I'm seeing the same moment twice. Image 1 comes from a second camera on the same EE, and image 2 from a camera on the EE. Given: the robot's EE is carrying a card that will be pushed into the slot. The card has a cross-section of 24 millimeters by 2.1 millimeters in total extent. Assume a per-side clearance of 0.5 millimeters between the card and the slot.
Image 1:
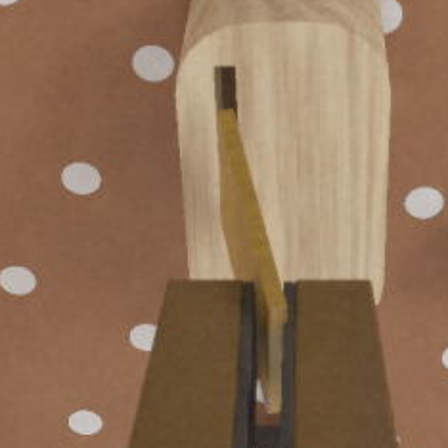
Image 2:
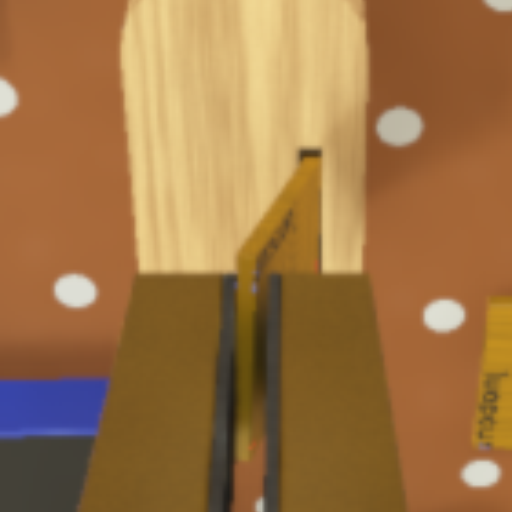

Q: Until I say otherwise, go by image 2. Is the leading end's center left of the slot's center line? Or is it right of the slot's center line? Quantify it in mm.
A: 0.0 mm

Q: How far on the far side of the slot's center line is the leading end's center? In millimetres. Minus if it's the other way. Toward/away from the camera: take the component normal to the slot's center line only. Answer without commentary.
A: -1.0

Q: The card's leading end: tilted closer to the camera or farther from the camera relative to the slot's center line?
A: Farther

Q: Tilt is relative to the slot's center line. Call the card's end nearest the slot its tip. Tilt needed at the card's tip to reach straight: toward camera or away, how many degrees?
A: Toward, 15.9°
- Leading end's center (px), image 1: [226, 168]
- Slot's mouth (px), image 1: [228, 142]
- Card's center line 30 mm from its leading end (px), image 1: [273, 350]
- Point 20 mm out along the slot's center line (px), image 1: [219, 227]
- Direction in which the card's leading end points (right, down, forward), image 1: [-0.23, -0.73, 0.65]
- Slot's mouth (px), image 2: [310, 228]
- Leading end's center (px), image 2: [310, 246]
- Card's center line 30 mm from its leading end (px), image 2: [248, 352]
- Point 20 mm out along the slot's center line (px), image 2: [312, 331]
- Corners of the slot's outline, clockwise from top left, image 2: [298, 148], [322, 148], [321, 301], [299, 301]
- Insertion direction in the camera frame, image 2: [0.00, -0.54, 0.84]
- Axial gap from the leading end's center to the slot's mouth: 5.1 mm
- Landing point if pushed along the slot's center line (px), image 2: [310, 221]
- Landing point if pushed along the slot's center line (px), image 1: [228, 148]
